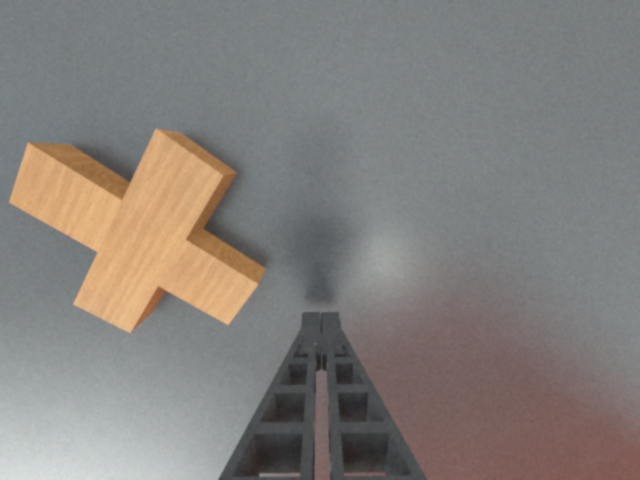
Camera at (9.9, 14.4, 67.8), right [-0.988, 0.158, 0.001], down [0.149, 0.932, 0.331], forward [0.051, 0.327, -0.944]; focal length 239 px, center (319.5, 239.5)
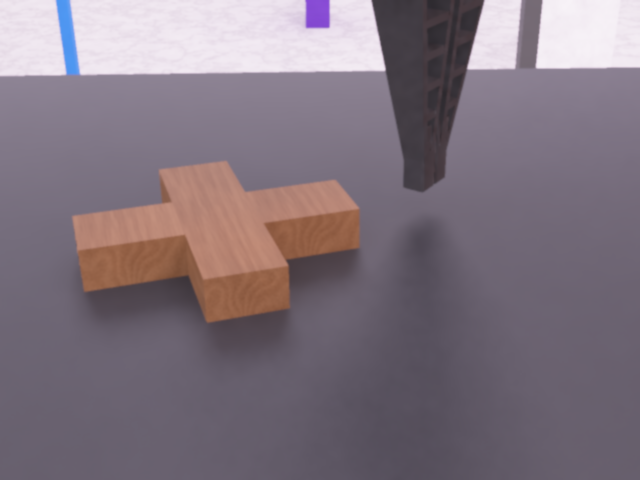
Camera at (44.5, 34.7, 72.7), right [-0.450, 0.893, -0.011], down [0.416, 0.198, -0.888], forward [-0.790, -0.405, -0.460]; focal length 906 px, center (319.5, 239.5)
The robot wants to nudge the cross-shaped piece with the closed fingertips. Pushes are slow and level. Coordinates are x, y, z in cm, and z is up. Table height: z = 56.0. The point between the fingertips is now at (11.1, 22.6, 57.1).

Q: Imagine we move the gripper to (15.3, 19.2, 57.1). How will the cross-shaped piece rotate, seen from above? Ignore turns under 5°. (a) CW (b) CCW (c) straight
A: c

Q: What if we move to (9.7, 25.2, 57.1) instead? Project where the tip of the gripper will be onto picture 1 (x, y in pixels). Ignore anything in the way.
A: (352, 353)

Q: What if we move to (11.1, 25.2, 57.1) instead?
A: (328, 357)

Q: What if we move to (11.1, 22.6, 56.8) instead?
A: (320, 315)

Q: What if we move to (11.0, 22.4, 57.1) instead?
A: (323, 315)
